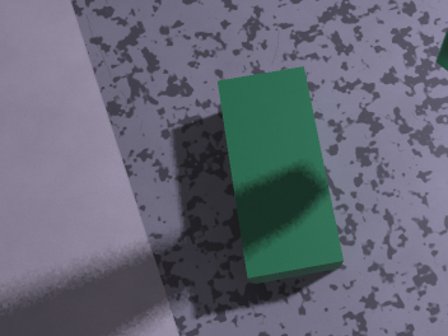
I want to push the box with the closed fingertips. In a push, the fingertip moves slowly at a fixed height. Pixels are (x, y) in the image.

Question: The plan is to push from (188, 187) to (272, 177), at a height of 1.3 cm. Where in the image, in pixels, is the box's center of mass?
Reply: (279, 176)

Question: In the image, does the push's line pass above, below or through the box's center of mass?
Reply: Through it

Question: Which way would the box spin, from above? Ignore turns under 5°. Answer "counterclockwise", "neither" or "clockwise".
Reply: neither
